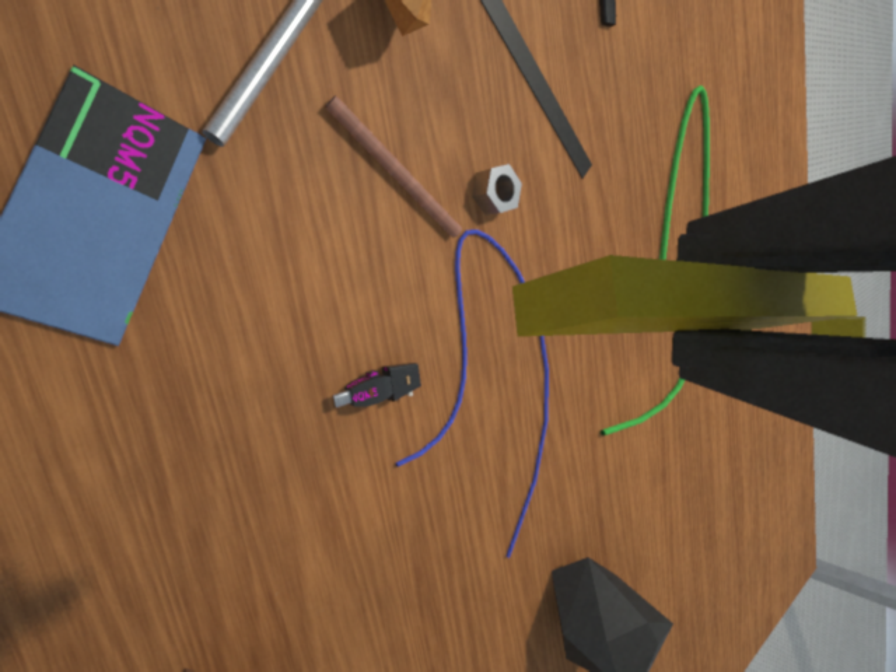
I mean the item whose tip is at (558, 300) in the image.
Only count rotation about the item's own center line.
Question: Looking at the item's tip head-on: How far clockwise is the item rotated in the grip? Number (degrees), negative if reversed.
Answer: -12
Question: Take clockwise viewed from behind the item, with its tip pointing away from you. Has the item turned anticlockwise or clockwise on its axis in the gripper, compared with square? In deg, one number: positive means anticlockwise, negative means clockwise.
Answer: -12
